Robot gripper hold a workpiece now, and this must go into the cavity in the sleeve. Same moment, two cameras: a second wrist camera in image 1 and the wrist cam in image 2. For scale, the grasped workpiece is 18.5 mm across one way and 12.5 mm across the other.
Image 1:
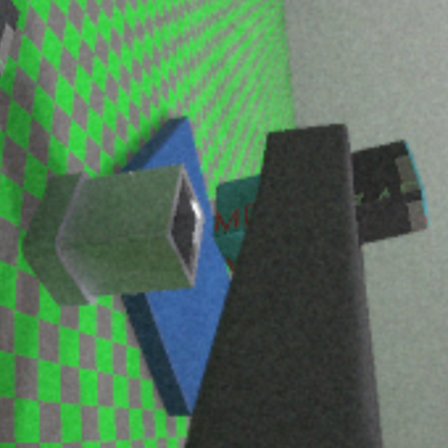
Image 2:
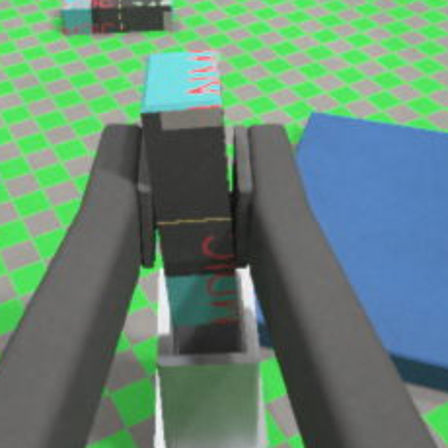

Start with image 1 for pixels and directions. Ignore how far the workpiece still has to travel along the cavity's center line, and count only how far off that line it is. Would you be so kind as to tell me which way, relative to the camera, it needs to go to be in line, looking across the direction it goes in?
Away from the camera
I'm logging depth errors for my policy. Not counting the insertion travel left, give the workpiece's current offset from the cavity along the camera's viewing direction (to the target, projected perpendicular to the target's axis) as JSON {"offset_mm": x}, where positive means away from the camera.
{"offset_mm": -2.2}
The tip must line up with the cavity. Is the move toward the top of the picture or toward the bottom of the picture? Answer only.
up
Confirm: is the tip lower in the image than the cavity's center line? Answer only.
yes
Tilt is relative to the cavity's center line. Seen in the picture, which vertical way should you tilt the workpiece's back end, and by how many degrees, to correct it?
Down, 4.5°
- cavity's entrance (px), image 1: x=187, y=224
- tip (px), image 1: x=222, y=228
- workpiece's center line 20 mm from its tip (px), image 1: x=302, y=210
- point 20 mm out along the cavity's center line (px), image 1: x=265, y=213
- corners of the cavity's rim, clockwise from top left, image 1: x=184, y=178, x=199, y=216, x=191, y=272, x=172, y=233
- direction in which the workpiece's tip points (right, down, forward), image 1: [-0.97, 0.23, 0.07]
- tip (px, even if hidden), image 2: x=205, y=290
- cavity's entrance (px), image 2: x=206, y=311
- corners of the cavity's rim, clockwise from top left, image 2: x=173, y=276, x=236, y=274, x=242, y=349, x=173, y=352
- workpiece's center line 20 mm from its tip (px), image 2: x=196, y=209
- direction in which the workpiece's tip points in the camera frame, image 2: [0.09, 0.86, 0.51]
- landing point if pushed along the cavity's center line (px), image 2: x=206, y=322
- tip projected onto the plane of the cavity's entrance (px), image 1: x=185, y=232
